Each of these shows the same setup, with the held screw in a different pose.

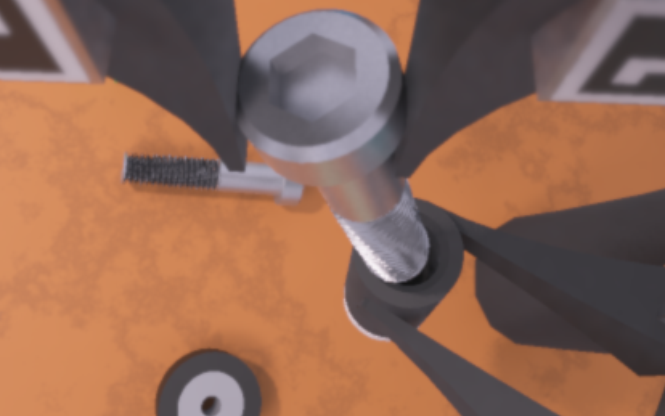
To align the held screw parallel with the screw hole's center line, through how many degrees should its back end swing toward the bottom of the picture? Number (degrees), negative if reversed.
3
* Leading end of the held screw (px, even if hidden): x=396, y=249
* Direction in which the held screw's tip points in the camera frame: [0.19, 0.48, 0.85]

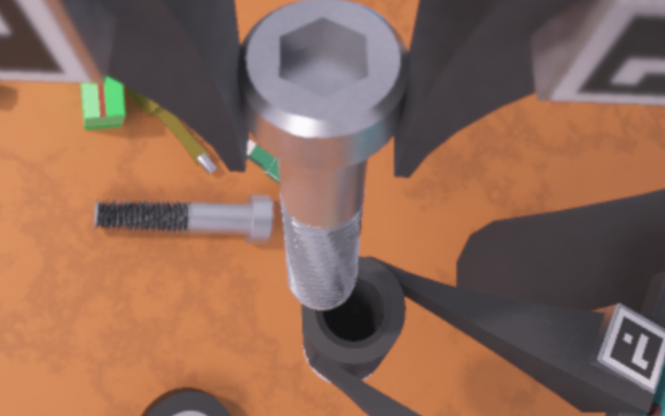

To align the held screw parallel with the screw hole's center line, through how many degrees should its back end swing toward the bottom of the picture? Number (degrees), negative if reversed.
9
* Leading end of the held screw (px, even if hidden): x=322, y=277
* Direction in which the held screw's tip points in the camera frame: [-0.03, 0.59, 0.81]

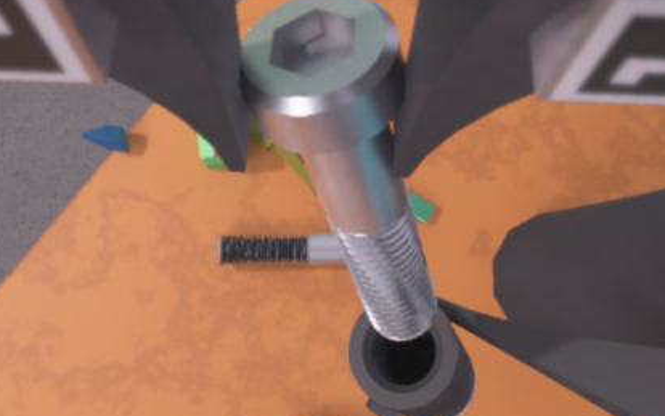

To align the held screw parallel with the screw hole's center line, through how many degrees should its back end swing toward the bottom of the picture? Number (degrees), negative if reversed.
14
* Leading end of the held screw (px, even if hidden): x=402, y=308
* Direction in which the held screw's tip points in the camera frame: [0.20, 0.67, 0.71]

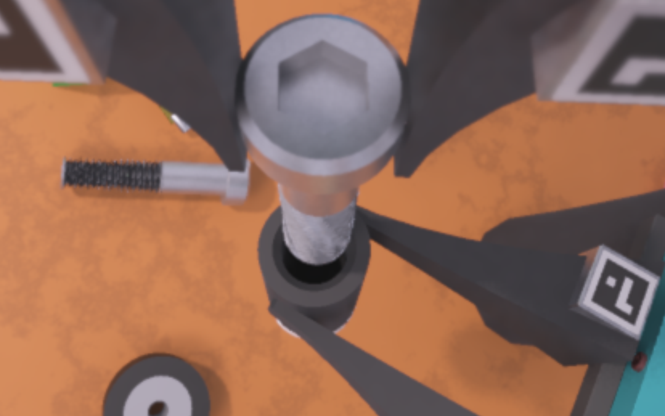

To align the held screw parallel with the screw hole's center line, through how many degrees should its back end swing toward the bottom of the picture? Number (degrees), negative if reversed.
-1
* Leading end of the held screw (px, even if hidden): x=317, y=232
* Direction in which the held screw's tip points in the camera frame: [-0.05, 0.43, 0.90]

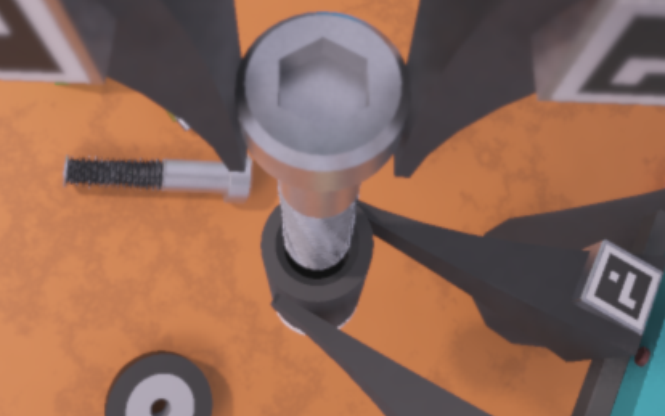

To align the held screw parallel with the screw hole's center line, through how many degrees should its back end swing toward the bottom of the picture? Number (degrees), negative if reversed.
0
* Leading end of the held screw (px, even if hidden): x=317, y=237
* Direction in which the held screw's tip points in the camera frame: [-0.05, 0.44, 0.89]

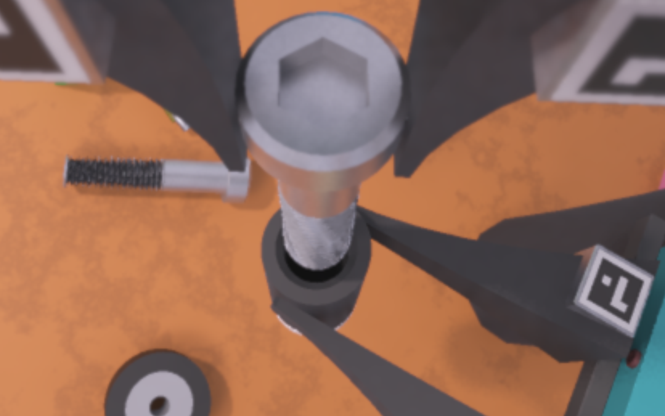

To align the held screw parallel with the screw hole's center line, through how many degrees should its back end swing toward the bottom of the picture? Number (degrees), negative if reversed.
0
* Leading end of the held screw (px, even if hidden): x=317, y=237
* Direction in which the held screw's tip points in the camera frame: [-0.05, 0.44, 0.89]

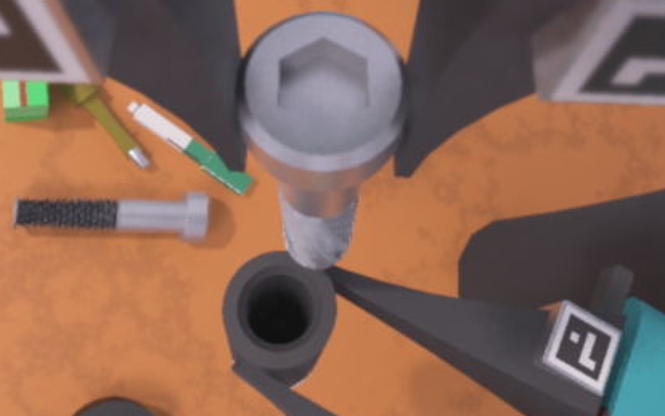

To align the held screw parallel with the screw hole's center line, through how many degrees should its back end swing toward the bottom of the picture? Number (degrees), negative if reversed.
-1
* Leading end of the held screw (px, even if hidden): x=317, y=237
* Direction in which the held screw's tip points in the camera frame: [-0.05, 0.44, 0.89]

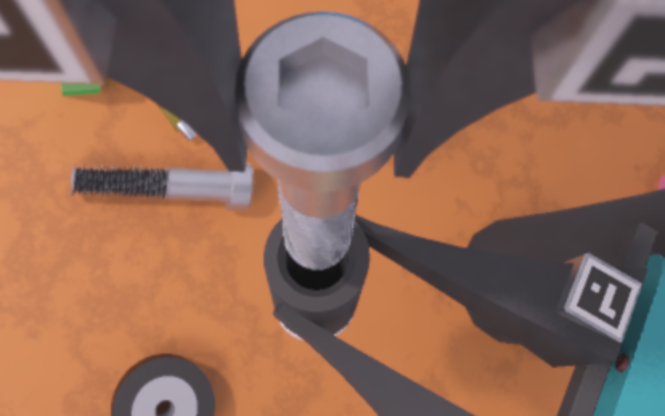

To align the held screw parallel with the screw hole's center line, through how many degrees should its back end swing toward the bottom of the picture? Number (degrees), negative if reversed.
0
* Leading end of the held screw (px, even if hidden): x=317, y=237
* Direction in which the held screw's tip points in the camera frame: [-0.05, 0.44, 0.89]
